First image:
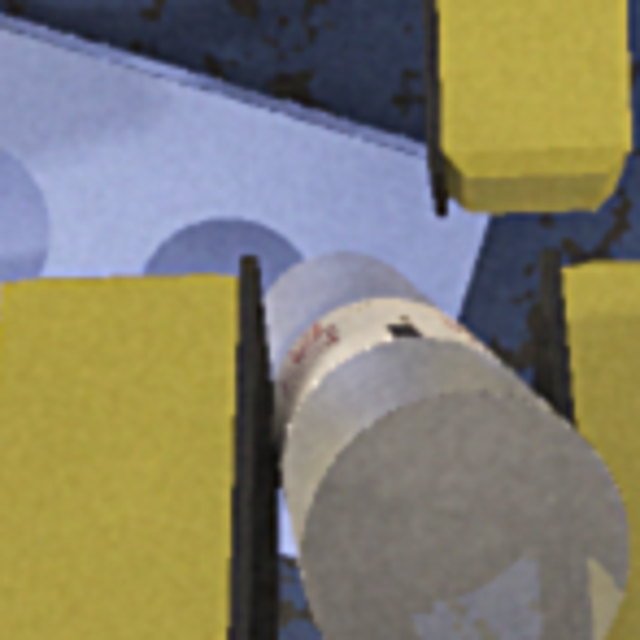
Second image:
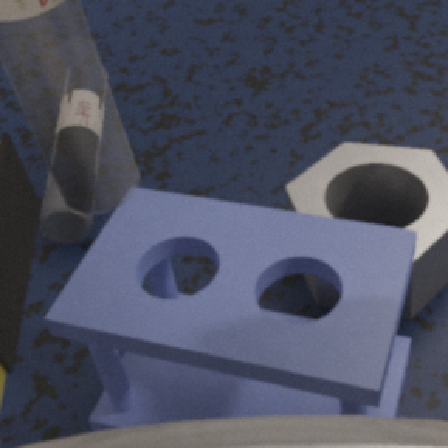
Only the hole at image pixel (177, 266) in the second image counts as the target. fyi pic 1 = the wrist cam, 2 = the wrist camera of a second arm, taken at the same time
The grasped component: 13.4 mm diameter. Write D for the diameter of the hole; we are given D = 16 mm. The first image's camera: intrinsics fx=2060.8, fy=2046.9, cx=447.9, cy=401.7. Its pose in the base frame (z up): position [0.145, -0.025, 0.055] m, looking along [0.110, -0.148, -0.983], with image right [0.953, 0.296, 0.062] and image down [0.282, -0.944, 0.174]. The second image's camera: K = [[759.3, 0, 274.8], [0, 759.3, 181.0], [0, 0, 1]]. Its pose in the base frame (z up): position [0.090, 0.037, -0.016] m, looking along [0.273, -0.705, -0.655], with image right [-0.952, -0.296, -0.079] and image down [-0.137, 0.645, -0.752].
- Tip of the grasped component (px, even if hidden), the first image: (342, 338)
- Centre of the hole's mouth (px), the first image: (227, 310)
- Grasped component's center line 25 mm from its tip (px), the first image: (368, 384)
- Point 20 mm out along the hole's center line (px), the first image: (216, 344)
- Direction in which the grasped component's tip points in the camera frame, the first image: [-0.12, -0.15, 0.98]
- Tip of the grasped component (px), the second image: (102, 189)
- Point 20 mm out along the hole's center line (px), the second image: (158, 187)
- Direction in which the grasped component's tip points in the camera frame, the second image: [0.14, 0.73, 0.67]
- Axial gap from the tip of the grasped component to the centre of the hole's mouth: 21 mm
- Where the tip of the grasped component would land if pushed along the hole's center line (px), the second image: (127, 271)
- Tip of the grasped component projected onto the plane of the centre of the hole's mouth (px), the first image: (339, 303)

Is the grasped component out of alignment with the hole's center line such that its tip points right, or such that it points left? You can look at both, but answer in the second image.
Right

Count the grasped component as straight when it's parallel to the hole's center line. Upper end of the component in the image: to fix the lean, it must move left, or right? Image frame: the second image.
right

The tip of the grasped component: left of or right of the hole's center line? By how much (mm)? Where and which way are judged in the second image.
9 mm left

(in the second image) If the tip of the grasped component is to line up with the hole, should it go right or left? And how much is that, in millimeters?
9 mm right

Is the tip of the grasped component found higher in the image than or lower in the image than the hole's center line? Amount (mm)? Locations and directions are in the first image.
1 mm higher

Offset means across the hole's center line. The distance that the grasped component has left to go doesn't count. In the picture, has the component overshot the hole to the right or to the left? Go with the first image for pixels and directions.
It has overshot to the right.

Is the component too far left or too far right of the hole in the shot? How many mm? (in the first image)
Right, 10 mm
